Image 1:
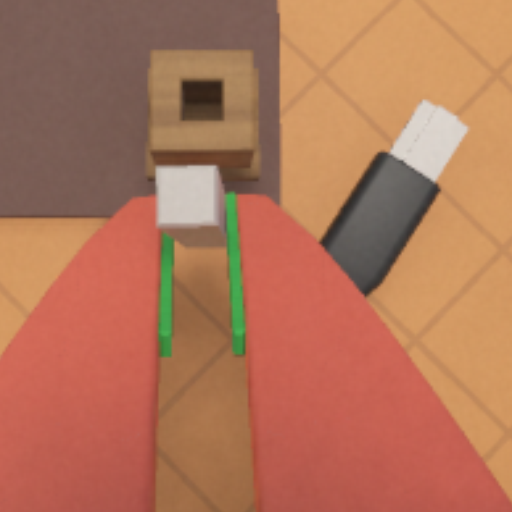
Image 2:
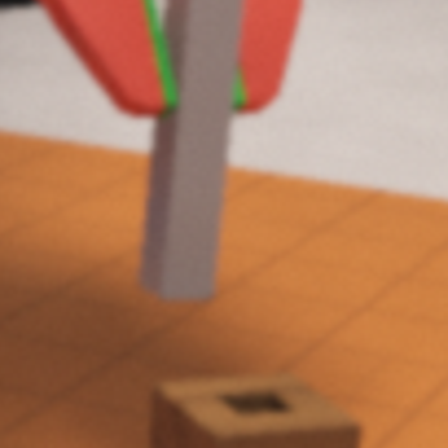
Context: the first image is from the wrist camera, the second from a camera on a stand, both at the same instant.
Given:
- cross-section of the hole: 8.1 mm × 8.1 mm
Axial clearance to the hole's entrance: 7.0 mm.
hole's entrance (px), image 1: (202, 99)
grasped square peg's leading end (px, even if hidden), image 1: (207, 227)
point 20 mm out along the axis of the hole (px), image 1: (201, 78)
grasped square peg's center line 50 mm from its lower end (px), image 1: (192, 204)
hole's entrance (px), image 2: (256, 401)
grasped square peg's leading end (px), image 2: (175, 293)
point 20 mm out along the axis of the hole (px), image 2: (268, 250)
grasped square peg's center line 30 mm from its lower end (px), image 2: (196, 74)
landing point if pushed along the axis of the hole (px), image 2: (171, 342)
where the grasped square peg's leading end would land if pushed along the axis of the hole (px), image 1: (207, 229)
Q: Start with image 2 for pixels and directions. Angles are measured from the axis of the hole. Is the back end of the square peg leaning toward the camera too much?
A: No
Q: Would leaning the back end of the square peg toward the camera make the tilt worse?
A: No
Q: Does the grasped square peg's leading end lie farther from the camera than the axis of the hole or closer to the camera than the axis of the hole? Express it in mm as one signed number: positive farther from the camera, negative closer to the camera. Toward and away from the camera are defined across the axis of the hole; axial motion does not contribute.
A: 22.5
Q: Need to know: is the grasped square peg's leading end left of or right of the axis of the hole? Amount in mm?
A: left, 11.7 mm
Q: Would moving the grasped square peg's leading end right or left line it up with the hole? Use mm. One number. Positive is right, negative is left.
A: 11.7
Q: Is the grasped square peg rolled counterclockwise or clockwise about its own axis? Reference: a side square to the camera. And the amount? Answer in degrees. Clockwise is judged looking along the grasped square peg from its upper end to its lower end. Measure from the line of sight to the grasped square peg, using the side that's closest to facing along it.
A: Can't tell exactly from this view: somewhere between 7 deg counterclockwise and 43 deg counterclockwise. A closer look or another angle would help.
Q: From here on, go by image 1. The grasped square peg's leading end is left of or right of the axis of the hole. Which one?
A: right
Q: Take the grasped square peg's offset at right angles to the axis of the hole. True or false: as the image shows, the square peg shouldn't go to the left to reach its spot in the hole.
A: False
